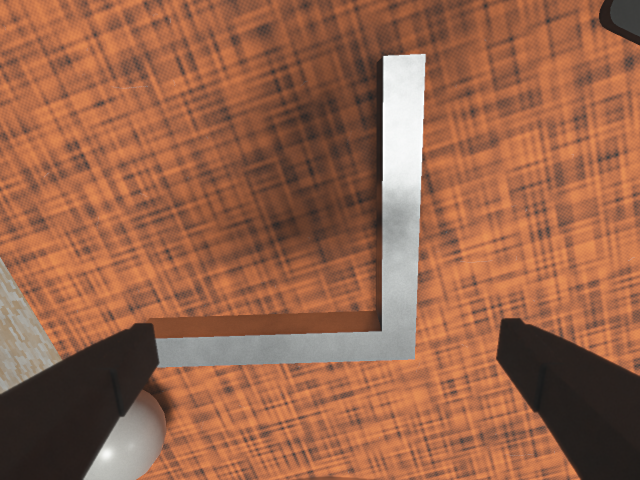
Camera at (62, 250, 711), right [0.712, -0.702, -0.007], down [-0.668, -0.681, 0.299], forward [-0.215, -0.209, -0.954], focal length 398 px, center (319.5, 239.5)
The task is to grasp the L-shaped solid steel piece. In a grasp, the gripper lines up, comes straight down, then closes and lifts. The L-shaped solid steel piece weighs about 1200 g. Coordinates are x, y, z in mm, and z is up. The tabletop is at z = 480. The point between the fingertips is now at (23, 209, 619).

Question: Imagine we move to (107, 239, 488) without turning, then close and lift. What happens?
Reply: It swings in the fingers, since they grip too far from its center of mass.
